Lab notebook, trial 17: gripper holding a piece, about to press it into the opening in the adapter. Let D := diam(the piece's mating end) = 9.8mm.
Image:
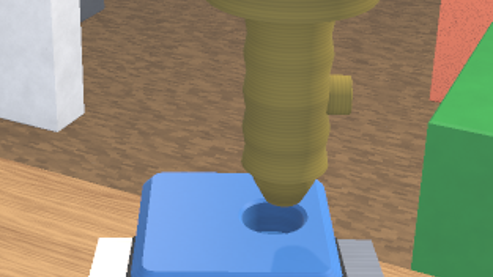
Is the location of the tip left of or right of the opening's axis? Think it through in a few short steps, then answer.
Tip at [283, 196], opening at [272, 215]
Gap along the axis ≈ 5.4 mm
Pushed straight in, it lands at [282, 225]
Its miss has a component of 9.6 px right
Scale that way ≈ 6.27 px/mm
Offset = 9.6 / 6.27 = 1.5 mm
Answer: Right
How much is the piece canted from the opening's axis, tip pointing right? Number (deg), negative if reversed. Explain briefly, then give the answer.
Tip at [283, 196]
30 mm back along its center line: [289, 17]
If it were straight, that would be at [289, 16]
The difference has a component of 0.1 px left
At about 6.98 px/mm, that's 0.1 / 6.98 = 0.0 mm
Its tail end leans asin(0.0 / 30) = 0° that way
Answer: 0
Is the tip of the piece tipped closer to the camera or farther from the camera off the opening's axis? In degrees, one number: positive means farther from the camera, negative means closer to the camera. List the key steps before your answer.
If it were straight, the piece would be seen about 59° from end-on
It's seen about 59° from end-on
Its tail end leans 59 - 59 = 0°
Answer: 0
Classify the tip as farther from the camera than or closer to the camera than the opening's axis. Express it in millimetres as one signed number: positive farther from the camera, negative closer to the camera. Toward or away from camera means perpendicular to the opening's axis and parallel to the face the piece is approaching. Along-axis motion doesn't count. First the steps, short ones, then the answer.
Tip at [283, 196], opening at [272, 215]
Gap along the axis ≈ 5.4 mm
Pushed straight in, it lands at [282, 225]
Its miss has a component of 9.8 px closer to the camera
Scale that way ≈ 3.35 px/mm
Offset = 9.8 / 3.35 = 2.9 mm
Answer: -2.9
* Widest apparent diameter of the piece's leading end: 38 px
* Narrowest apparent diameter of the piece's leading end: 20 px
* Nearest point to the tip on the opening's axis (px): [273, 186]
